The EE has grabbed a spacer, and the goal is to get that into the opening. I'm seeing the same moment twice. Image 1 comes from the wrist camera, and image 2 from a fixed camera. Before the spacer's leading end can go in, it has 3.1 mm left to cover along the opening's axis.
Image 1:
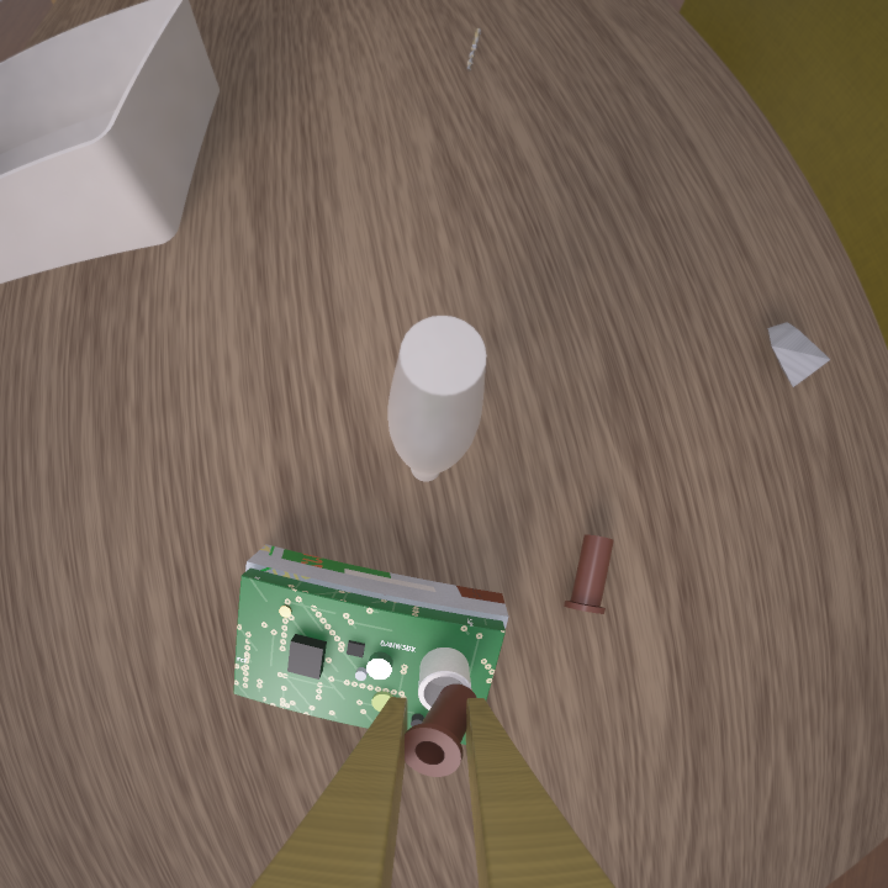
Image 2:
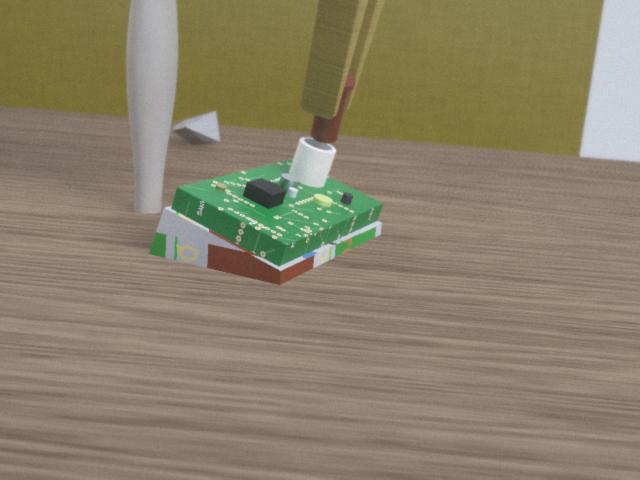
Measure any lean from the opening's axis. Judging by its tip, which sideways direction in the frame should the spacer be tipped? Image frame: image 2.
Left

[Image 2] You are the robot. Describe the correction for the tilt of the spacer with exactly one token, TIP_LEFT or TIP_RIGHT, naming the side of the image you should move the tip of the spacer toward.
TIP_LEFT

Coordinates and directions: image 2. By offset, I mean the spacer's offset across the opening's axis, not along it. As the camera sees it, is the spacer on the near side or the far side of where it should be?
the far side

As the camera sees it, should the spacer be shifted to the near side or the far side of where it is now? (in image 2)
the near side

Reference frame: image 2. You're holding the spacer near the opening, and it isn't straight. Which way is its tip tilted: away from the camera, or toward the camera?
away
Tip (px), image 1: (458, 700)
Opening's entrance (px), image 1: (444, 693)
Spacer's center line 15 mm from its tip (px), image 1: (442, 729)
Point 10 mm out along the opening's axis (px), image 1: (445, 713)
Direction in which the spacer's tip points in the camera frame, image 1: [0.28, -0.01, 0.96]
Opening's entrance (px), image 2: (318, 144)
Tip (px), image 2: (323, 136)
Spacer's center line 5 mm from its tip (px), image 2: (326, 124)
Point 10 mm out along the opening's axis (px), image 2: (326, 120)
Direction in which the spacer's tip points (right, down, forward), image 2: [-0.19, 0.78, 0.59]
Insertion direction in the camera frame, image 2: [-0.31, 0.88, 0.35]
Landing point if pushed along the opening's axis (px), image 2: (321, 143)
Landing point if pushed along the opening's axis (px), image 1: (458, 694)

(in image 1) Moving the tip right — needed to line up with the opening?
No
